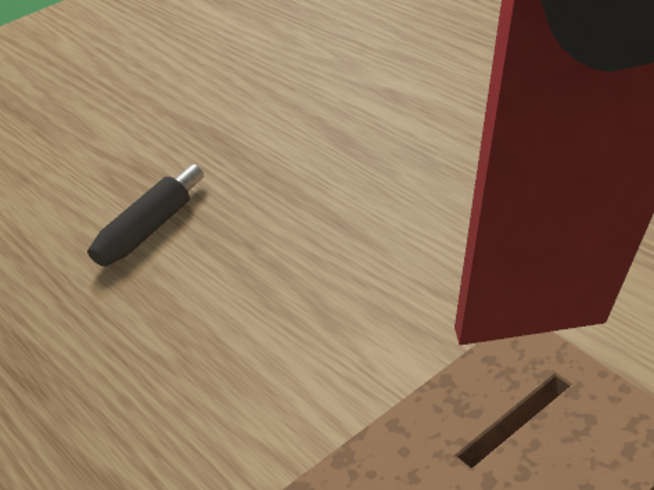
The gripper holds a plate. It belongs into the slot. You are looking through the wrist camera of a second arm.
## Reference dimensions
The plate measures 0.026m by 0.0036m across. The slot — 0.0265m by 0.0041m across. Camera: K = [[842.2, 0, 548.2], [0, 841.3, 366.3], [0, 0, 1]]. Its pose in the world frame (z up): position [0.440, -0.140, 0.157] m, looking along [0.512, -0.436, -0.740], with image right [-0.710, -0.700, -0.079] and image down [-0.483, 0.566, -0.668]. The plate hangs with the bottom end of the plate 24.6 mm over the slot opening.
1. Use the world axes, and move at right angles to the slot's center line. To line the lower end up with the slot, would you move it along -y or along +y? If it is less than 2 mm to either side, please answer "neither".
+y
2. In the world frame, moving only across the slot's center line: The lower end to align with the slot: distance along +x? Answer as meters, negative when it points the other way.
0.004
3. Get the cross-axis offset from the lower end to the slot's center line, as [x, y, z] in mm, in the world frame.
[3.6, 4.0, 0.0]
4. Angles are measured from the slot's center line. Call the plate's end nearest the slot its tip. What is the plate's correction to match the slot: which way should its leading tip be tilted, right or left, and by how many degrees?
Right, 12.4 degrees
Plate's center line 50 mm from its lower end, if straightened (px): [494, 46]
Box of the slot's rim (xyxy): [456, 374, 570, 467]
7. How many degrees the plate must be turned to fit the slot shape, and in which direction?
29.0° counterclockwise
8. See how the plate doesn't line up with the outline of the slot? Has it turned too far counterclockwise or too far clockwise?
clockwise
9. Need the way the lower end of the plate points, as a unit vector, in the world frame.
[0.33, 0.02, -0.94]
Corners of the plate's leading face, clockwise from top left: [454, 327], [599, 306], [605, 323], [459, 346]
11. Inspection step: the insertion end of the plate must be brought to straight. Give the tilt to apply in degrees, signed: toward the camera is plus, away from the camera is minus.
14.7°
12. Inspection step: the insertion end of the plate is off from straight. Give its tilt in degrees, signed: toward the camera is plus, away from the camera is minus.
-14.7°
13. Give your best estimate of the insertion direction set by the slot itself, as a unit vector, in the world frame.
[0.00, 0.00, -1.00]
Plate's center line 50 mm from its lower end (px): [596, 105]
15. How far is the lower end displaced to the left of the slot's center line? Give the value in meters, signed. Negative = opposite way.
-0.005
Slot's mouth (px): [515, 419]
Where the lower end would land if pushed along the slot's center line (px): [543, 416]
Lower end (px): [531, 325]
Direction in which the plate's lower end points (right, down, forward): [-0.17, 0.48, 0.86]
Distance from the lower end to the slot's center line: 0.005 m
